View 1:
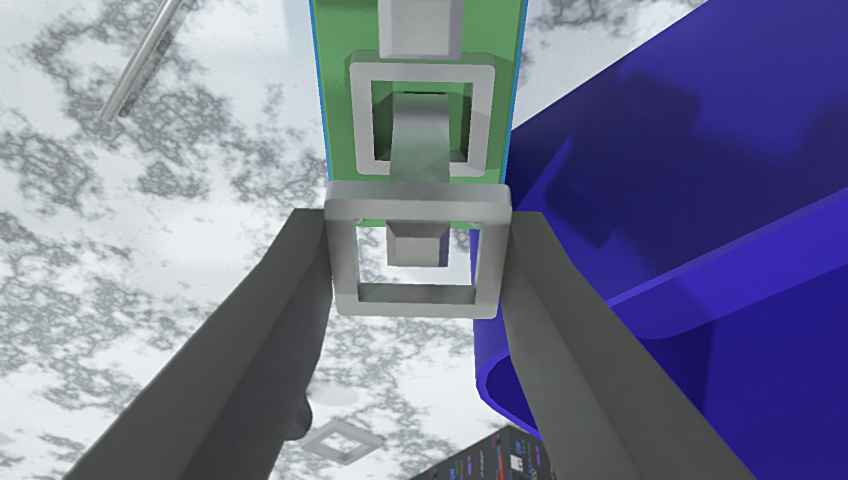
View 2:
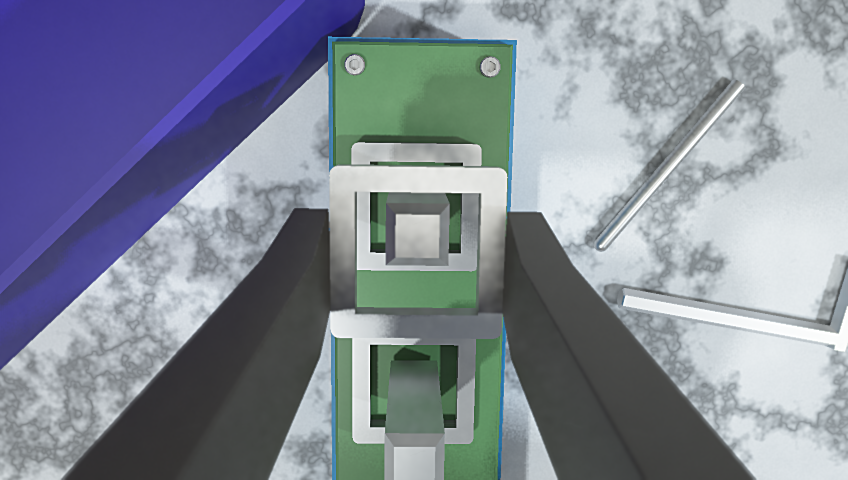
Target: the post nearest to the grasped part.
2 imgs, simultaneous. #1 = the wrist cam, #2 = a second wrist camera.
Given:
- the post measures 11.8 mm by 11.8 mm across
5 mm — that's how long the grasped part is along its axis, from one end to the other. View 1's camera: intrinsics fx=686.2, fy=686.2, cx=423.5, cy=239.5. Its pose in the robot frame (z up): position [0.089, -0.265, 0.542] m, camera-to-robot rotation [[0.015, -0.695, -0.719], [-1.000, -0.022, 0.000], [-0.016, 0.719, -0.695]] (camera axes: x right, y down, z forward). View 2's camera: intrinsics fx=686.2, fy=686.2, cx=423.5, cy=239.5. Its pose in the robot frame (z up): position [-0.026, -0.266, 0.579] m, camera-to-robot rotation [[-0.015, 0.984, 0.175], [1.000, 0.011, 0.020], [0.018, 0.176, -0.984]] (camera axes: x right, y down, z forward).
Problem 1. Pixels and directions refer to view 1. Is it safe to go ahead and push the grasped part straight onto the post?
Yes. It's lined up and straight, so slide it straight on.

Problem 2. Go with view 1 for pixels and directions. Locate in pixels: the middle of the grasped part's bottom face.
(417, 244)

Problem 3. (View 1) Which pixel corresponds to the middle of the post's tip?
(417, 252)

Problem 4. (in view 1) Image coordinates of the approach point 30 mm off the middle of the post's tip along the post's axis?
(413, 393)

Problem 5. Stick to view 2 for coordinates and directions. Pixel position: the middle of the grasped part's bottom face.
(417, 249)

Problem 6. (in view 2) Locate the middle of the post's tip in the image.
(417, 236)

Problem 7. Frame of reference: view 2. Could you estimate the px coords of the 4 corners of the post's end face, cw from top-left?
(395, 214), (439, 215), (438, 258), (395, 257)

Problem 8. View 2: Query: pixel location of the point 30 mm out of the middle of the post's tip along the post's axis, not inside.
(419, 272)

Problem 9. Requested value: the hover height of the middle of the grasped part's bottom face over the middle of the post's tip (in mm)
0.2

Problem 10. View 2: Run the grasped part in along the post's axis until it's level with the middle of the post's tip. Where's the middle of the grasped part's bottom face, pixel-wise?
(417, 249)

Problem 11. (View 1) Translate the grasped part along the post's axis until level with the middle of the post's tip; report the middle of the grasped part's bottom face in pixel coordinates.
(417, 243)

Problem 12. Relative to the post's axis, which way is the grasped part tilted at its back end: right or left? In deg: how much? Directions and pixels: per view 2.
0 degrees
